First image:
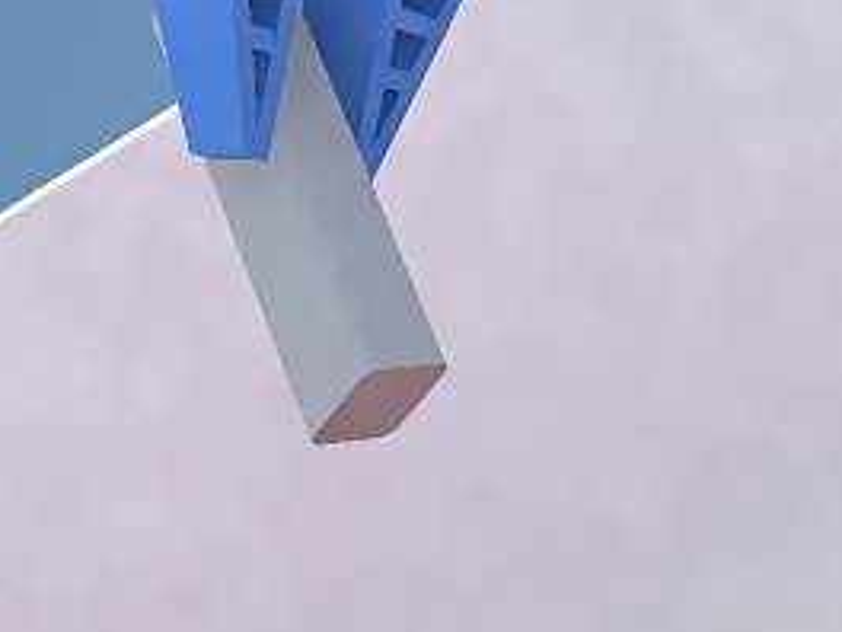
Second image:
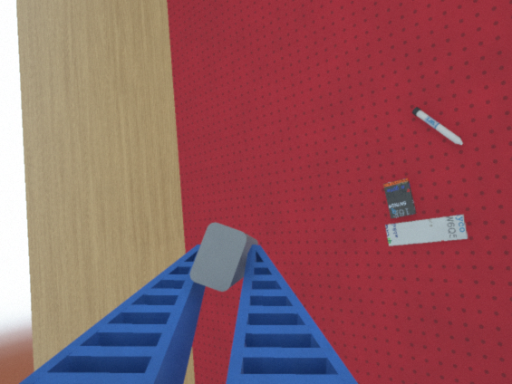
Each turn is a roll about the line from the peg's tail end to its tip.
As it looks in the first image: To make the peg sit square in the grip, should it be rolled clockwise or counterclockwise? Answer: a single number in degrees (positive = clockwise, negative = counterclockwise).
+19
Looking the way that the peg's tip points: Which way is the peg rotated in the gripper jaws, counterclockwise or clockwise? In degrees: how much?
clockwise, 19°
